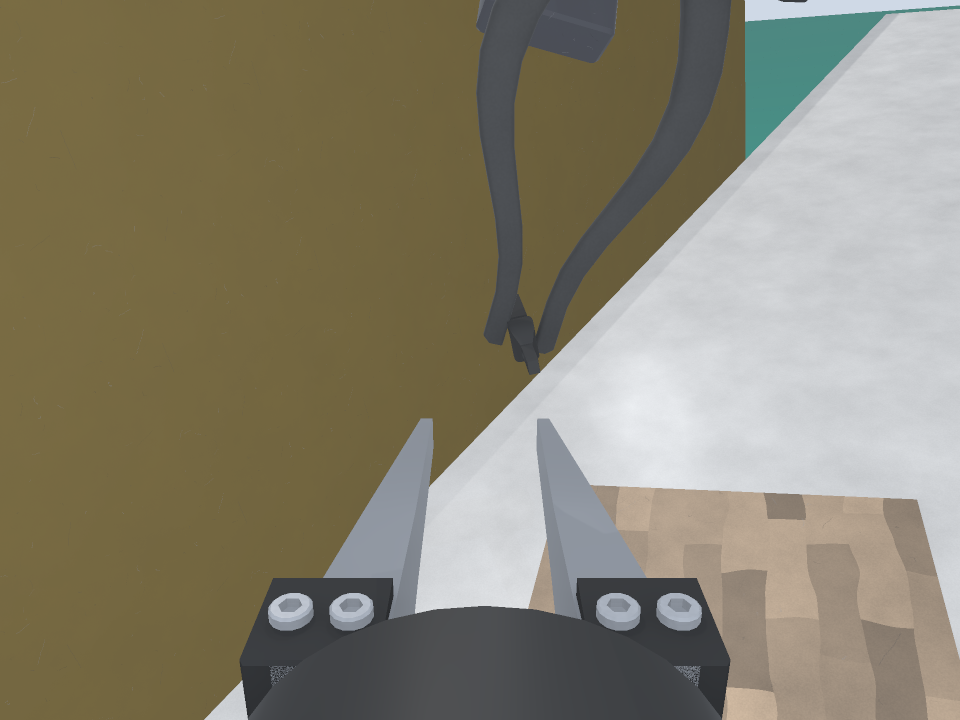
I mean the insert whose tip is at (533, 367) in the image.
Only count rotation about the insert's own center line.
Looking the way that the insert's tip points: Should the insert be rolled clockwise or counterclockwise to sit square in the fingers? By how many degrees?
Counterclockwise, 26°
